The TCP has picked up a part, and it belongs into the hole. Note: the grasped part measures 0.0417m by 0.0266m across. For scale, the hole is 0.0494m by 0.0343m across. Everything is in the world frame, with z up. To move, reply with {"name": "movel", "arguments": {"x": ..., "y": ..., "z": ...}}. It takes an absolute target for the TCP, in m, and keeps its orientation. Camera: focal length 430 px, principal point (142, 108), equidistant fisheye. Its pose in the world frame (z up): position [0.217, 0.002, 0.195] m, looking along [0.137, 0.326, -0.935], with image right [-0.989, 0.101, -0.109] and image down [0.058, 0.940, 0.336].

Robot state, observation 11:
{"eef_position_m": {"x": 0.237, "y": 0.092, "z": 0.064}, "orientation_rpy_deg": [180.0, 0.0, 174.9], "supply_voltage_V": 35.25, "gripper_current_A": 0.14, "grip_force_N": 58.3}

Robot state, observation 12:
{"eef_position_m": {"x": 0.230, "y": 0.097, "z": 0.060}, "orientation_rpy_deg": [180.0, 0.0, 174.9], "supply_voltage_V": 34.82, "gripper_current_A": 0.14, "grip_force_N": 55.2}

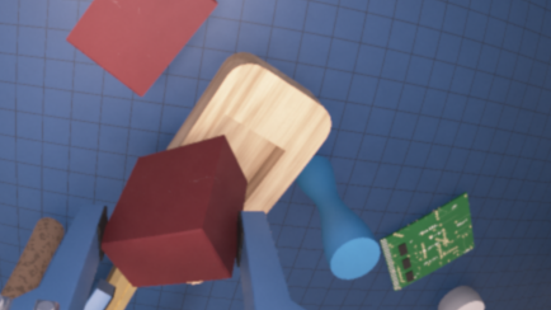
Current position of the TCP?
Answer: {"x": 0.230, "y": 0.097, "z": 0.060}
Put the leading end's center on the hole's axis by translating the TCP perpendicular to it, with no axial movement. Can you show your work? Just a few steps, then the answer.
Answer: Now at {"x": 0.230, "y": 0.097, "z": 0.060}
Move by {"x": -0.015, "y": 0.010, "z": 0.000}
x: 0.230 - 0.015 = 0.215
y: 0.097 + 0.010 = 0.107
z: 0.060 + 0.000 = 0.060
Answer: {"name": "movel", "arguments": {"x": 0.215, "y": 0.107, "z": 0.060}}
